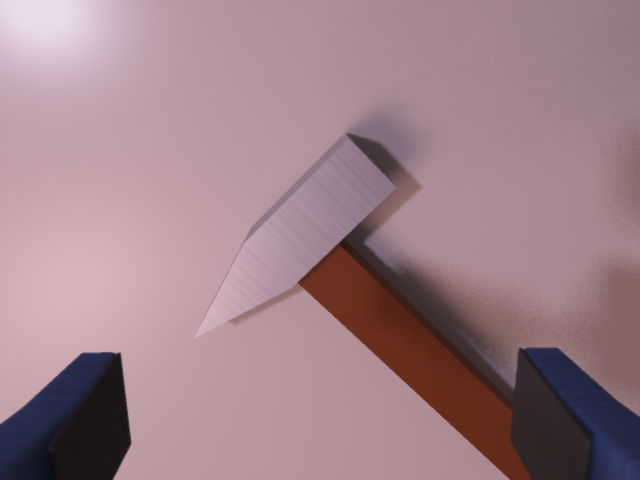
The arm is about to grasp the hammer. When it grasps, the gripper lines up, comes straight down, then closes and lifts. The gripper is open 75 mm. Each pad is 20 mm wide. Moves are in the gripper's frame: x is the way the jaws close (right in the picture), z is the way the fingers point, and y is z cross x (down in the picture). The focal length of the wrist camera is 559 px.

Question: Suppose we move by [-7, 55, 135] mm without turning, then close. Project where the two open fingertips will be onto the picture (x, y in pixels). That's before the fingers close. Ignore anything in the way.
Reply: [221, 343] and [387, 341]

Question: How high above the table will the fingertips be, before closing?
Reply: 3 mm

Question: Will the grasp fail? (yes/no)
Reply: yes
